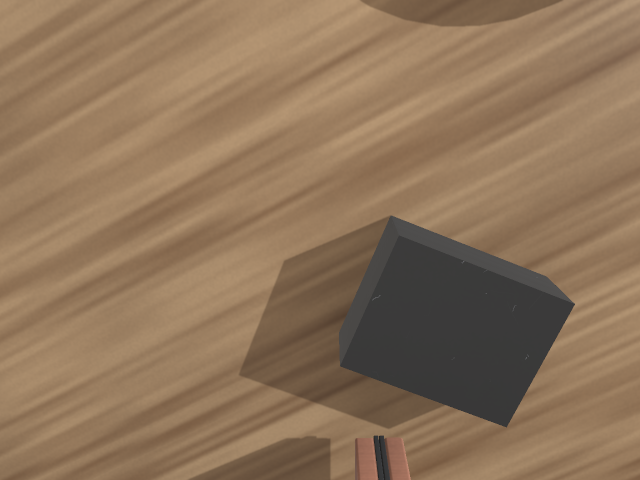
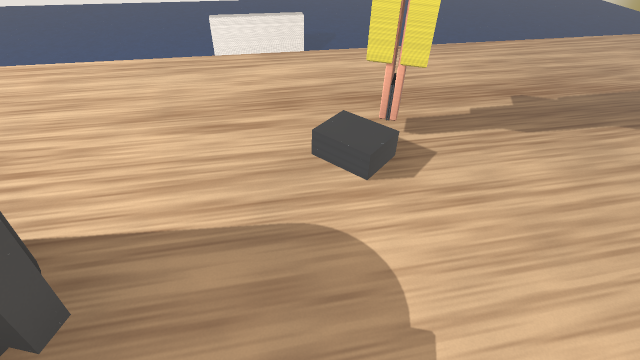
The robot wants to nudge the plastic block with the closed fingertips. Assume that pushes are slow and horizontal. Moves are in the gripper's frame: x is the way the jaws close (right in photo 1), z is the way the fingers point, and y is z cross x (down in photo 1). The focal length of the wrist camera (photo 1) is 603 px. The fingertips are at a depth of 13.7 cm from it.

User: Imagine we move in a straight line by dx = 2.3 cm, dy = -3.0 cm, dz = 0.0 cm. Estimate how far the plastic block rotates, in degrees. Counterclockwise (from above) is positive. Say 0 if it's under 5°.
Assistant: 36
